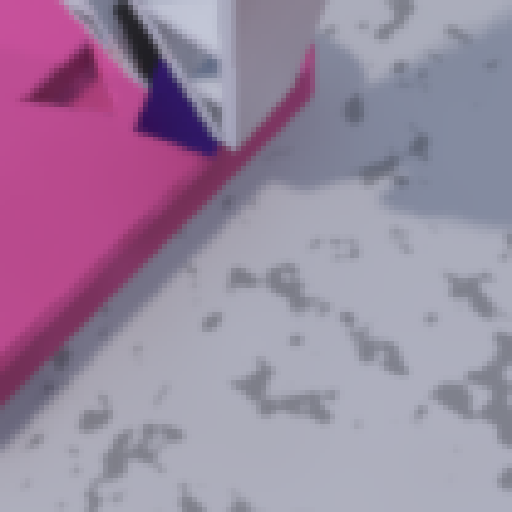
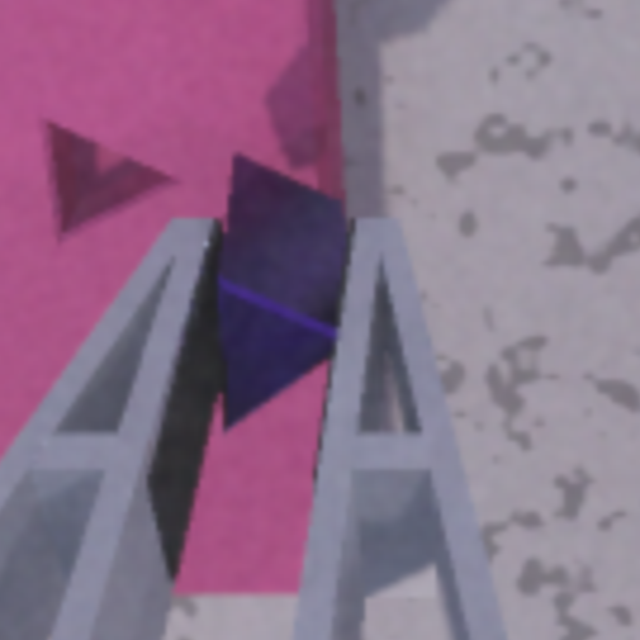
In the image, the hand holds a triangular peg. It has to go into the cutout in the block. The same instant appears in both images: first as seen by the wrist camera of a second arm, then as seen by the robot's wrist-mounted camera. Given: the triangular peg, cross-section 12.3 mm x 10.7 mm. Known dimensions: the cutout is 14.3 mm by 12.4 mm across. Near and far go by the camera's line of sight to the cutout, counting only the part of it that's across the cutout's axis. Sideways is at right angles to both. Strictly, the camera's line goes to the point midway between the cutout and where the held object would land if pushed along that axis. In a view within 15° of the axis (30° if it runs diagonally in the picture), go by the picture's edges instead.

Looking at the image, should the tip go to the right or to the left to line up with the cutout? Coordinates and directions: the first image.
left
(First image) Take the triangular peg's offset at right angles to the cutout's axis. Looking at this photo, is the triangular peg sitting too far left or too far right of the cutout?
It's sitting too far right.
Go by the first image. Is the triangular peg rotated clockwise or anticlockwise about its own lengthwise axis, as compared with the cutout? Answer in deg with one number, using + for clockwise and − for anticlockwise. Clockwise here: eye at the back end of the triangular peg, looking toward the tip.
0
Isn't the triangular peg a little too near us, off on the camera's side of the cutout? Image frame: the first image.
Yes
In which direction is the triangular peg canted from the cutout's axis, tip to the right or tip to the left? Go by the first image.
left
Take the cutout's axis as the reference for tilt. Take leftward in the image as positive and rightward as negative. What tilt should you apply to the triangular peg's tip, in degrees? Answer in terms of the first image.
-20°
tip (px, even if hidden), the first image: (176, 129)
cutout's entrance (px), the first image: (77, 83)
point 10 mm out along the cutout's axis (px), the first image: (68, 42)
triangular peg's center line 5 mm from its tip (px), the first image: (185, 107)
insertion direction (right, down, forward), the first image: [0.02, 0.43, 0.90]
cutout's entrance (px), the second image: (92, 181)
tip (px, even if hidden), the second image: (272, 207)
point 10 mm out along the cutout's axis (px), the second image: (57, 252)
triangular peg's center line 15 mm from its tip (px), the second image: (269, 278)
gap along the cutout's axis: 4.9 mm
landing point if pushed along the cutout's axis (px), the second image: (281, 173)
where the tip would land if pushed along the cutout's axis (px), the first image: (179, 148)
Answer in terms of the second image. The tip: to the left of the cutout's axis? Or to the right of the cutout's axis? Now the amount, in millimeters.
18.1 mm right
